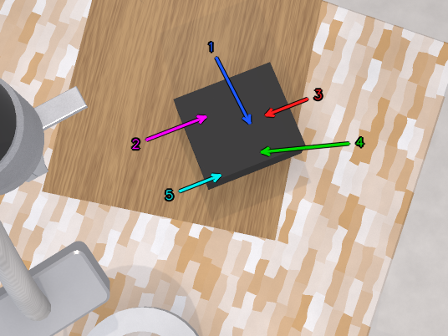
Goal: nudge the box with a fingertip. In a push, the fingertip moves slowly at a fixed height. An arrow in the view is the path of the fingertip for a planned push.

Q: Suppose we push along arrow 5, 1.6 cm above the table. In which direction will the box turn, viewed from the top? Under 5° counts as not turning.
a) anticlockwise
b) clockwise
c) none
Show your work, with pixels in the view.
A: The push goes from (180, 191) to (219, 175).
In the view, it goes mostly right.
The center of mass is at (238, 126).
The push's line passes below the center of mass.
Pushing right, below the center of mass, turns it counterclockwise.
Answer: a
